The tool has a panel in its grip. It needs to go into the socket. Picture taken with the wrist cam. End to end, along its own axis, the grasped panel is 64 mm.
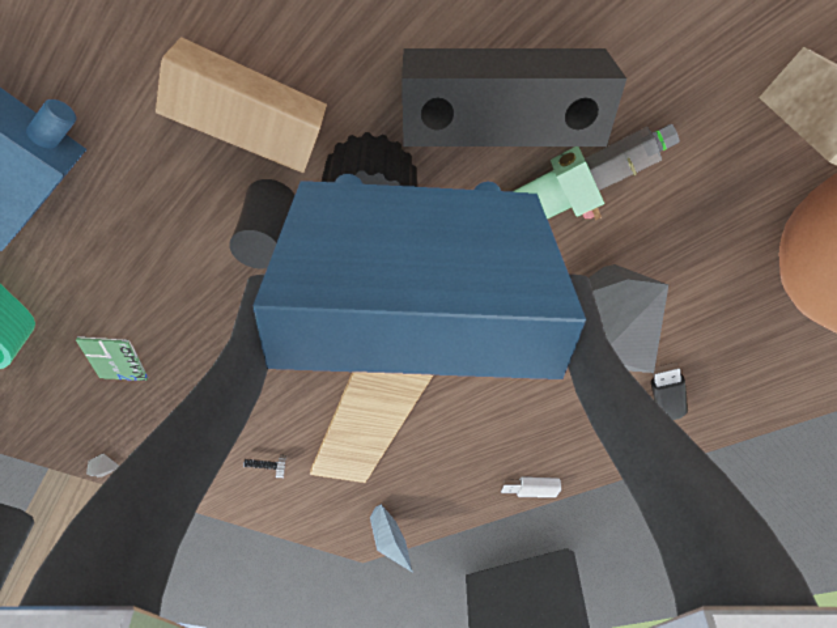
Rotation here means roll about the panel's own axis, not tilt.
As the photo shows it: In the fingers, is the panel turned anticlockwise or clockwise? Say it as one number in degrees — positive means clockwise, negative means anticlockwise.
3
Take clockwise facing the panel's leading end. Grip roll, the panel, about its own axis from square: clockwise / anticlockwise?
Anticlockwise
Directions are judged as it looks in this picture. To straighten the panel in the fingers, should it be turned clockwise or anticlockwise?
Anticlockwise
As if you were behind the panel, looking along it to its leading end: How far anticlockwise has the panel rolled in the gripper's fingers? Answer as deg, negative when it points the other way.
-3
